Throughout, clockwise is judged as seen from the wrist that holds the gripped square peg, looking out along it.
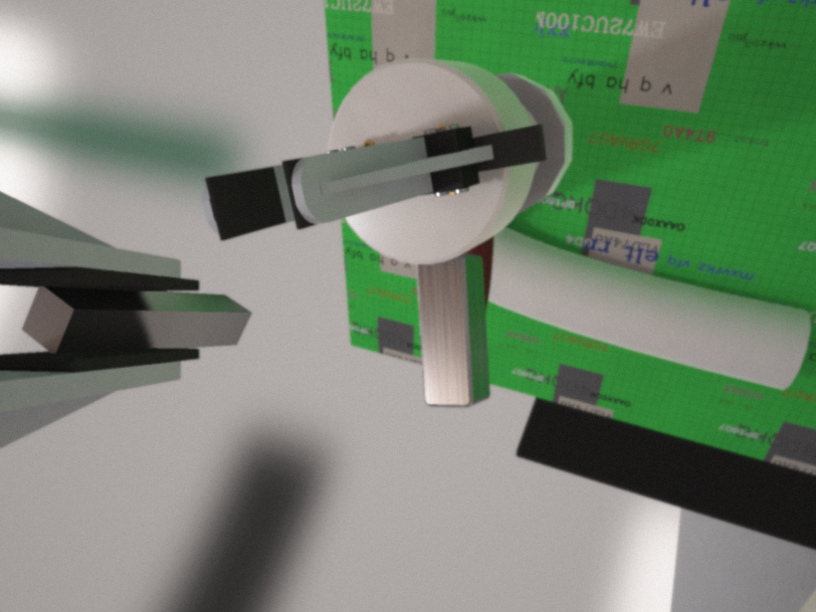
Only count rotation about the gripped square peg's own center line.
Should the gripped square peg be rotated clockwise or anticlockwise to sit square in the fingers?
anticlockwise
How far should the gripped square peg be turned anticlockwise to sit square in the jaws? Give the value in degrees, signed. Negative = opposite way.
29
